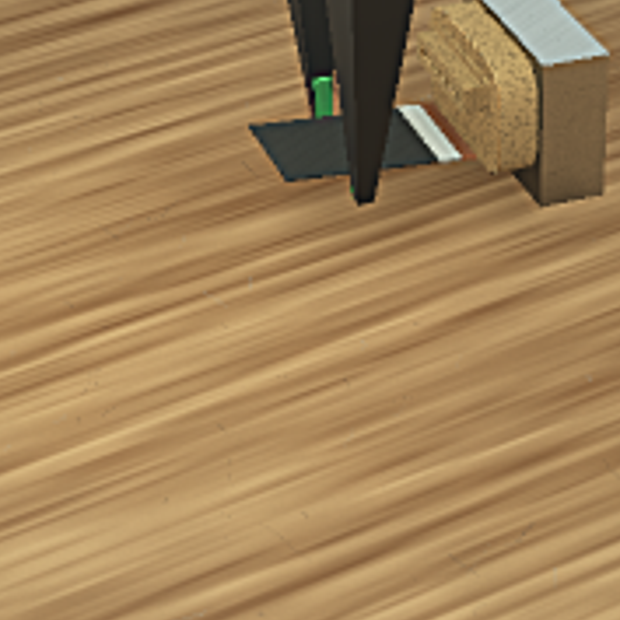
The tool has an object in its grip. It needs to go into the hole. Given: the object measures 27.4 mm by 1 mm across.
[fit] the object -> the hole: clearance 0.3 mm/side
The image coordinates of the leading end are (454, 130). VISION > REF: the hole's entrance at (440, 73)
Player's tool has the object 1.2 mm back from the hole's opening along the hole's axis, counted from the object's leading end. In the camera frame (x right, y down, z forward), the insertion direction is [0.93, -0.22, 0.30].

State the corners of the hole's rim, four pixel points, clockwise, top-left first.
(420, 47), (459, 94), (459, 100), (420, 53)
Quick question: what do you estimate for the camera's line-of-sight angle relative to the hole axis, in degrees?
71 degrees
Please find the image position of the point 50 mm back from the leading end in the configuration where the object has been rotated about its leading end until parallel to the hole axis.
(267, 165)
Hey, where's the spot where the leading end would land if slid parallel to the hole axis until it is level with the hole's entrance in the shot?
(458, 129)
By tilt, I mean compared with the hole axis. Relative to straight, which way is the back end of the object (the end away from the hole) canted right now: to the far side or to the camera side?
Camera side
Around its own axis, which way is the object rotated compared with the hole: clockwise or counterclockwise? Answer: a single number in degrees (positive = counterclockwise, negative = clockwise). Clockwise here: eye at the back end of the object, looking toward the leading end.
-3
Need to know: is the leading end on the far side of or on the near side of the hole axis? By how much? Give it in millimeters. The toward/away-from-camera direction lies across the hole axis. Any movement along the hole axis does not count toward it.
Can't tell exactly from this view: probably between 15 mm to the near side and 3 mm to the near side. A closer look or another angle would help.
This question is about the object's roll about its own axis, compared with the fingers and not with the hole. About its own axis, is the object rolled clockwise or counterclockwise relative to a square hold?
Counterclockwise
